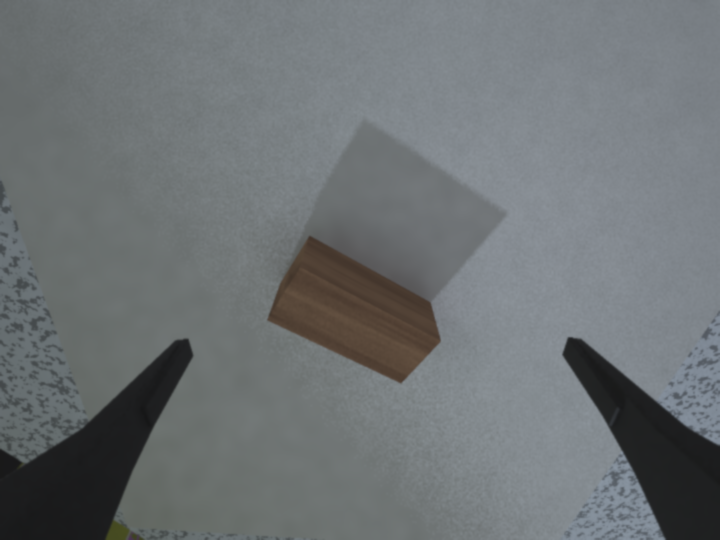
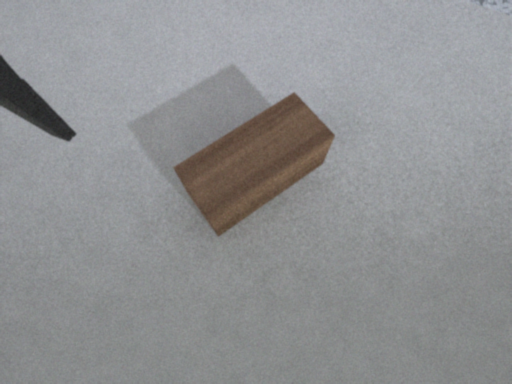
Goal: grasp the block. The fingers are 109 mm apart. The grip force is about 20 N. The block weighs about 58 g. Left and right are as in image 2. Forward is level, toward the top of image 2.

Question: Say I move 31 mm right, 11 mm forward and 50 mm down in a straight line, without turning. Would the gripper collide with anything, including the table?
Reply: No.
